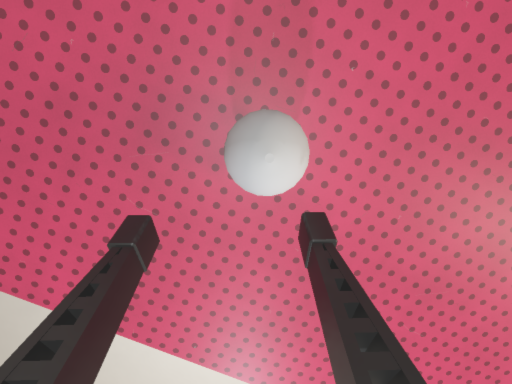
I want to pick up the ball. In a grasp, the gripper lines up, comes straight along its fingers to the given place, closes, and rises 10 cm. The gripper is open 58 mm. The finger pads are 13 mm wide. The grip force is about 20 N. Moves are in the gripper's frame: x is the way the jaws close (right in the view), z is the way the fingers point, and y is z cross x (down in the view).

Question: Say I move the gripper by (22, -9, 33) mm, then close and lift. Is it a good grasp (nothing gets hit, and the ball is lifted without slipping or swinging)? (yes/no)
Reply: yes

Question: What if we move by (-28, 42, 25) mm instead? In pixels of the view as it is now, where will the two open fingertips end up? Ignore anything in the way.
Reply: (142, 251) and (239, 249)
